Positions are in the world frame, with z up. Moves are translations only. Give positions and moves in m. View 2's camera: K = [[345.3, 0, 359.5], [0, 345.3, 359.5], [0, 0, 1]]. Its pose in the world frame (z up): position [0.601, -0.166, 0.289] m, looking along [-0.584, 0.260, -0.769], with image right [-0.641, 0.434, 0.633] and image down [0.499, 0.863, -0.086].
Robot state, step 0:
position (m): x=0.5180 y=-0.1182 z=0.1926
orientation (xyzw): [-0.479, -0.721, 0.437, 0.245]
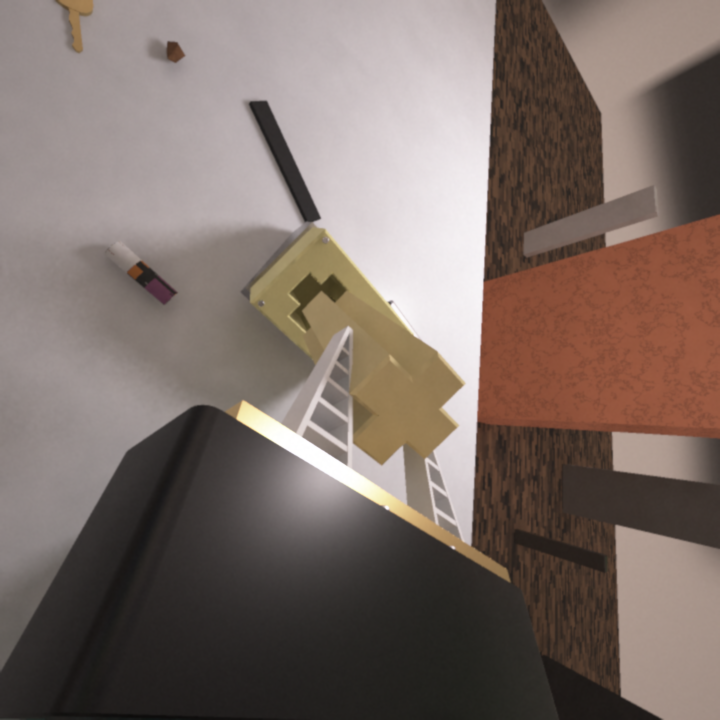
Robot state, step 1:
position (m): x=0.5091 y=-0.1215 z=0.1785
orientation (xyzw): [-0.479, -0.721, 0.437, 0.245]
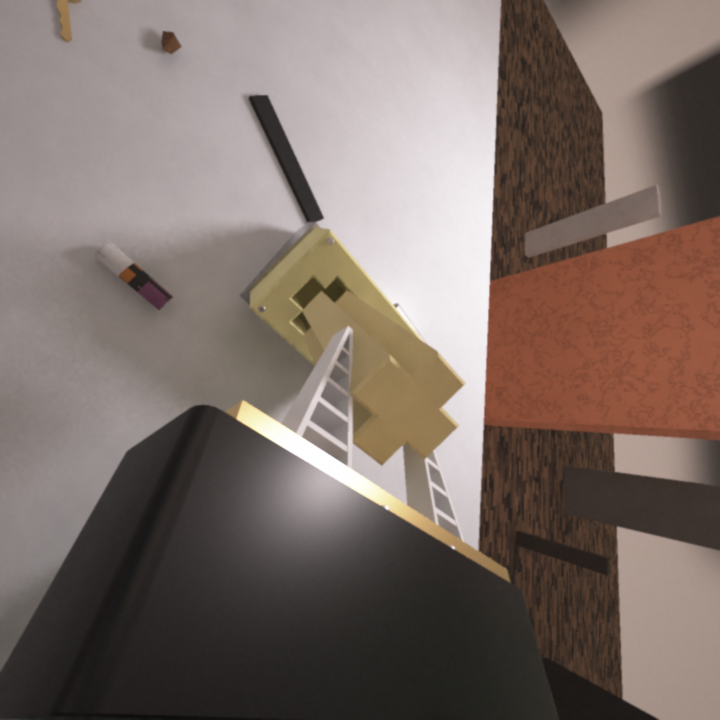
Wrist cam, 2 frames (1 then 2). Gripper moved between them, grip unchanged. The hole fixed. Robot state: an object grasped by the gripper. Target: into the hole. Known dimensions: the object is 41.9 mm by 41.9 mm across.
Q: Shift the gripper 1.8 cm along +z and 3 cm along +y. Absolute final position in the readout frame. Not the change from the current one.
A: x=0.5091 y=-0.0915 z=0.1965

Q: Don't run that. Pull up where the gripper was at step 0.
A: x=0.5180 y=-0.1182 z=0.1926

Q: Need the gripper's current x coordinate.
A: 0.5091
